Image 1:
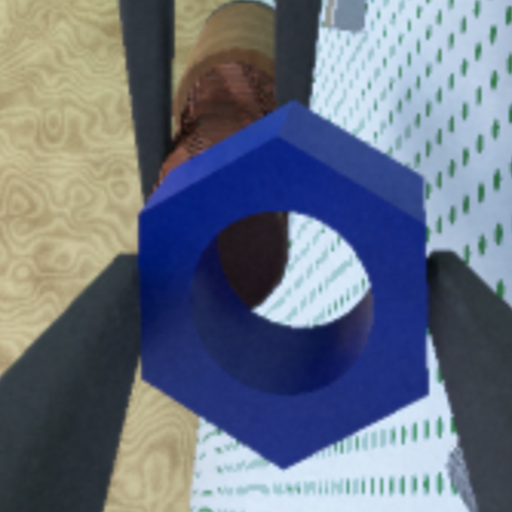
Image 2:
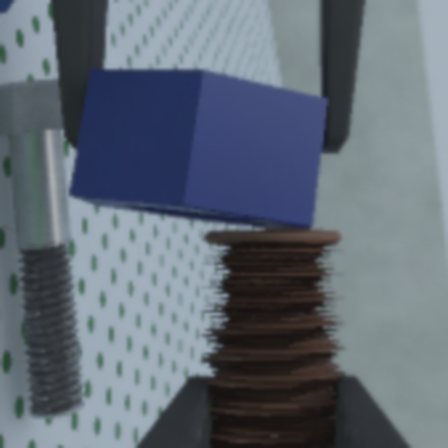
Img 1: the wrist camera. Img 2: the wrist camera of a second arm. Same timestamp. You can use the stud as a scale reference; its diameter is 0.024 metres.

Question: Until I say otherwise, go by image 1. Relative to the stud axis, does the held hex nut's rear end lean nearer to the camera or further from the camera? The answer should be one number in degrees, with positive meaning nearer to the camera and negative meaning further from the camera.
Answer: -1
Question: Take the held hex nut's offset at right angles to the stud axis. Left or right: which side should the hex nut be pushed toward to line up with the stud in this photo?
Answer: left
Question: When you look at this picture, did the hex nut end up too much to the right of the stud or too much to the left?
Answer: right
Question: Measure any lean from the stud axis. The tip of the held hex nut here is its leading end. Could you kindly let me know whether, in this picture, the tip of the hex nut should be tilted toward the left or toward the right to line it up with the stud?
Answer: The tip should be tilted toward the left.
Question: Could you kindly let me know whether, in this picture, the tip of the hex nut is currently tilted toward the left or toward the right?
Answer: The tip is tilted toward the right.
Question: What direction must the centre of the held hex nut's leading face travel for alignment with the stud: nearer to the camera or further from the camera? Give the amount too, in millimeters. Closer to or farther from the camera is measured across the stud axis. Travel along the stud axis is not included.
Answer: further, 2.1 mm
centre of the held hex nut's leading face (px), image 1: (296, 246)
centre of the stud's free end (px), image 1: (213, 247)
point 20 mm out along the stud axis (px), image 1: (204, 302)
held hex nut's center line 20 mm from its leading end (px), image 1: (280, 301)
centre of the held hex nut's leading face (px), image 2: (195, 215)
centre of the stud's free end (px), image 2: (272, 231)
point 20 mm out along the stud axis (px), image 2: (272, 113)
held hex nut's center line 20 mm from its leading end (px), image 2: (212, 98)
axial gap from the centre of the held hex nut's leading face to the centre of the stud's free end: 2.5 mm
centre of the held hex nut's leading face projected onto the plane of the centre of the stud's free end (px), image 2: (195, 231)
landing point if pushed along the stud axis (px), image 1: (296, 239)
